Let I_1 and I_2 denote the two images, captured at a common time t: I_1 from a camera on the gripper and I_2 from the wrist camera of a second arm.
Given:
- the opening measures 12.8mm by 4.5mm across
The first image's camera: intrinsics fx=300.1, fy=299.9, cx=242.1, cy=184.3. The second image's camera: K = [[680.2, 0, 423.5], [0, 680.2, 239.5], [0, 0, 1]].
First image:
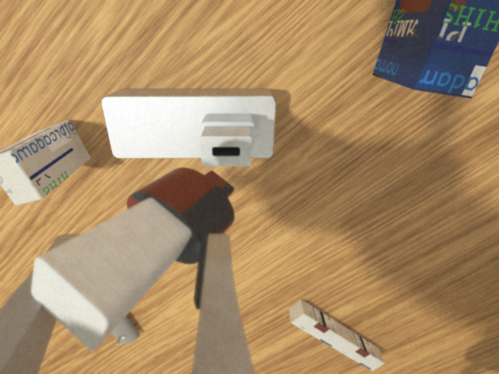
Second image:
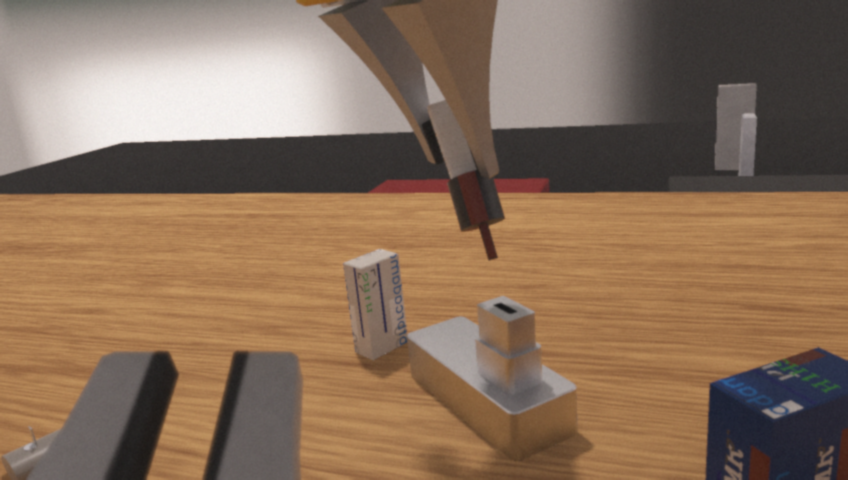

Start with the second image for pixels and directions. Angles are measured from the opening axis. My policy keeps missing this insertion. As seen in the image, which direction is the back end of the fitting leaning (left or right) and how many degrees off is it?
Left, 12.7 degrees
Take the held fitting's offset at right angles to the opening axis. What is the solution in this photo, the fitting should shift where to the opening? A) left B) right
B
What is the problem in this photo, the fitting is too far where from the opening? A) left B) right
A
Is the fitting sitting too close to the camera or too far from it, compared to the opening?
Too close
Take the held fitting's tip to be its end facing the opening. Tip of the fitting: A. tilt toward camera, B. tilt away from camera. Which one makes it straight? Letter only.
B
